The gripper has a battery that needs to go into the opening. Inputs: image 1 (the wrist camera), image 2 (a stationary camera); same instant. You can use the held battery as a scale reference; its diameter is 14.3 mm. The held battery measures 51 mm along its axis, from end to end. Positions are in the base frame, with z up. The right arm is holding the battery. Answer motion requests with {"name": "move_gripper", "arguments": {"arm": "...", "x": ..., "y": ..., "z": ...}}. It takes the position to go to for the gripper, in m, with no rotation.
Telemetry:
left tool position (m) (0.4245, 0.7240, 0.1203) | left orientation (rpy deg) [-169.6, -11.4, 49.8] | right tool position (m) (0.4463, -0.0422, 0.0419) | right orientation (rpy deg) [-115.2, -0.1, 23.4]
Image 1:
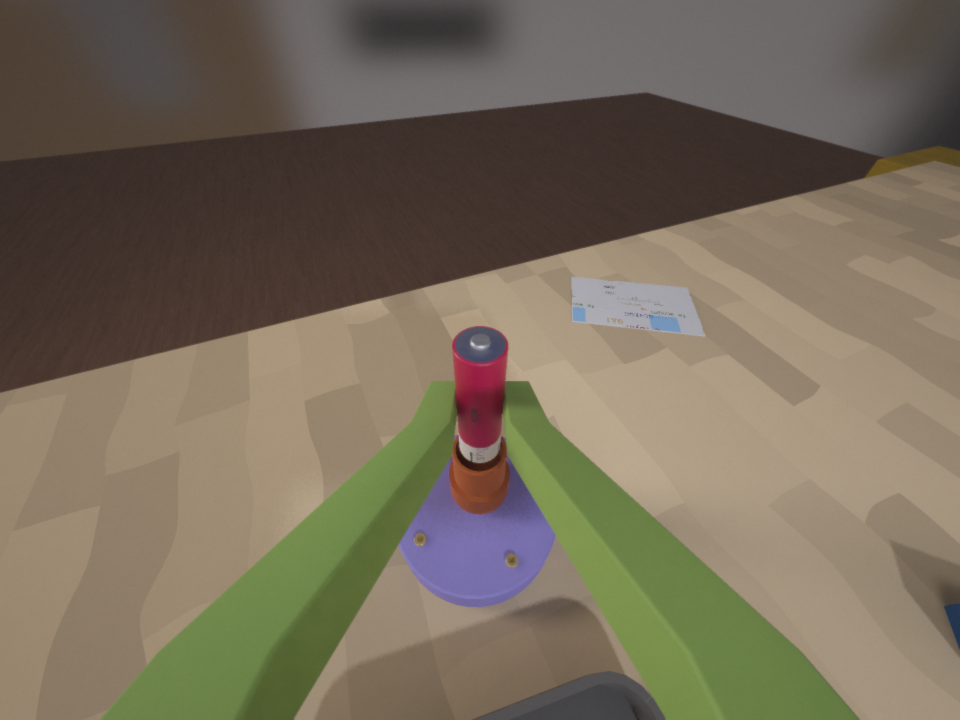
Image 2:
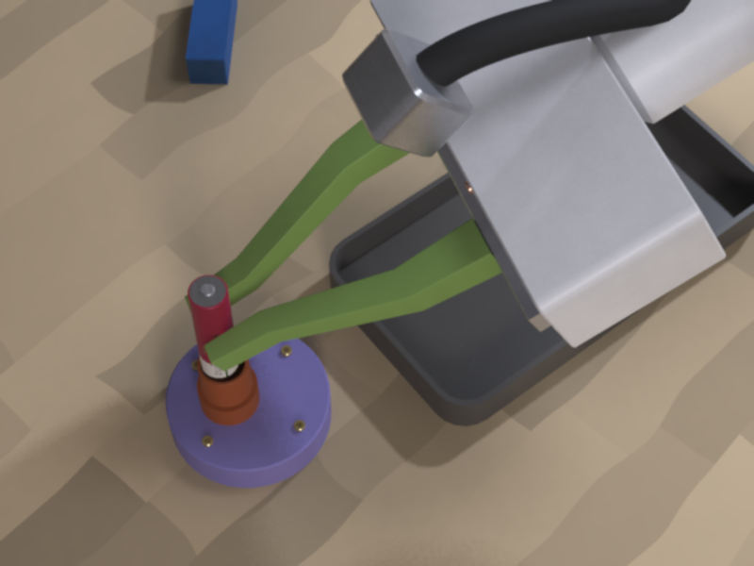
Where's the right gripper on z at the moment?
0.0419 m
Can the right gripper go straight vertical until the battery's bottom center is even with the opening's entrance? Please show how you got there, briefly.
Now at (0.4463, -0.0422, 0.0419)
Move by (0.0000, 0.0000, -0.0011)
x: 0.4463 + 0.0000 = 0.4463
y: -0.0422 + 0.0000 = -0.0422
z: 0.0419 - 0.0011 = 0.0408
So: {"name": "move_gripper", "arguments": {"arm": "right", "x": 0.4463, "y": -0.0422, "z": 0.0408}}
